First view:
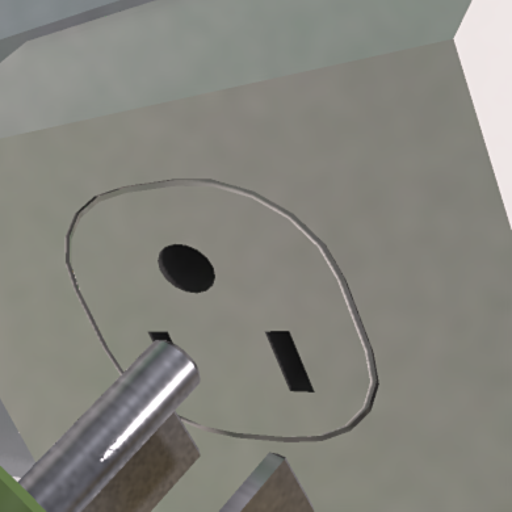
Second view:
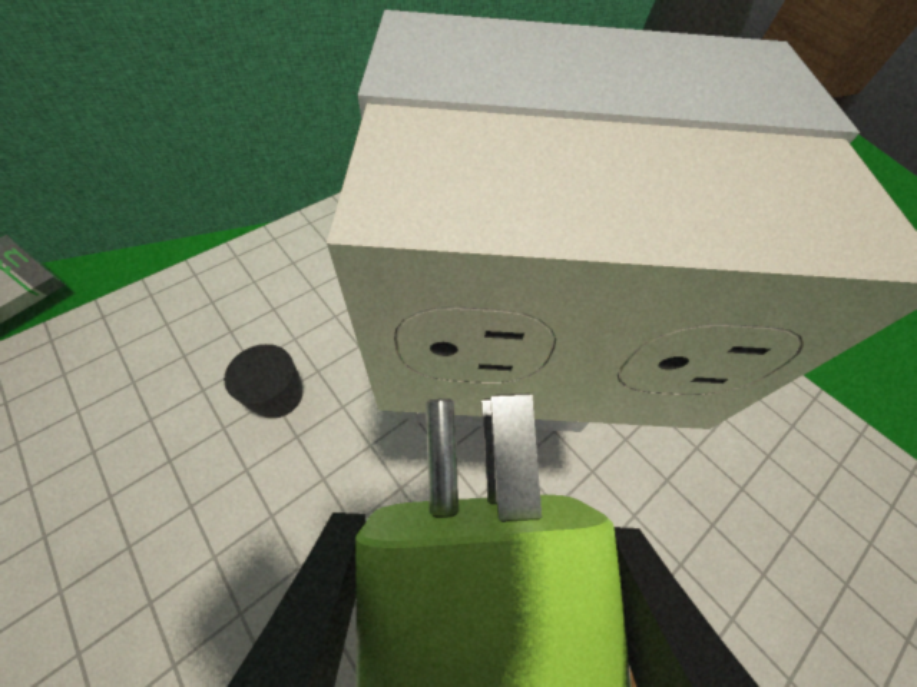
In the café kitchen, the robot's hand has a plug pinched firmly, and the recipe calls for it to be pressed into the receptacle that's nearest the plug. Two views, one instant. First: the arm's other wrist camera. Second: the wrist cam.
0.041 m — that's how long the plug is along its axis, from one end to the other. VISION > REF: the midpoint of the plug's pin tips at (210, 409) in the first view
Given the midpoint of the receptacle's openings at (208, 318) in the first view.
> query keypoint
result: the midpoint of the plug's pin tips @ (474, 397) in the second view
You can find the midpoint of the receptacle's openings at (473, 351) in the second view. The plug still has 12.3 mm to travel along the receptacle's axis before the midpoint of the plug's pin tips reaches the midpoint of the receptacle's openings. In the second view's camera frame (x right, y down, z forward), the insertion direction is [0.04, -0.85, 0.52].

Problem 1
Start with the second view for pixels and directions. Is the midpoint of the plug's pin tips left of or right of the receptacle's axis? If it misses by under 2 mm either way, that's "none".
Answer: none

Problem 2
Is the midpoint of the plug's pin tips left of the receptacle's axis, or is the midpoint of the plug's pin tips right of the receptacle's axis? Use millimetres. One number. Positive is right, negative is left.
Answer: 0.3

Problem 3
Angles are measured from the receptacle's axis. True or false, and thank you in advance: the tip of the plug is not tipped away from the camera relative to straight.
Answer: True

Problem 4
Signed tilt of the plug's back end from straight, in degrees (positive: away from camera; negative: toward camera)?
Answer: +21°

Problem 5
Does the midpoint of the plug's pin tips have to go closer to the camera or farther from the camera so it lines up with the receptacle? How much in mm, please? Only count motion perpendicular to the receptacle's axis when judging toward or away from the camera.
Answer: farther, 5.3 mm

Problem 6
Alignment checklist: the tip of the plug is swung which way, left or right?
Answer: left

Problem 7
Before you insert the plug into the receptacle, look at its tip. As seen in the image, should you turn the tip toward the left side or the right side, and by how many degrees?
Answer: The right side, 5 degrees
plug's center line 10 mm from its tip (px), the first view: (130, 496)
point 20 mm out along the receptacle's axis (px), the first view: (115, 469)
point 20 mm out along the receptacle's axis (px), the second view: (471, 451)
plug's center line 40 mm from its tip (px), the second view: (489, 662)
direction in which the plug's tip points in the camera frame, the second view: [-0.05, -0.98, 0.18]
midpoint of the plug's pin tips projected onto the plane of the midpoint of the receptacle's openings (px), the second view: (475, 336)
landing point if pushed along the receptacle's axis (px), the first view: (260, 317)

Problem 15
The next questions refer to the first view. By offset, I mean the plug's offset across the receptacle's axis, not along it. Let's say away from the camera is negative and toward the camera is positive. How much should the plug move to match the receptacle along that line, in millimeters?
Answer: -3.6 mm
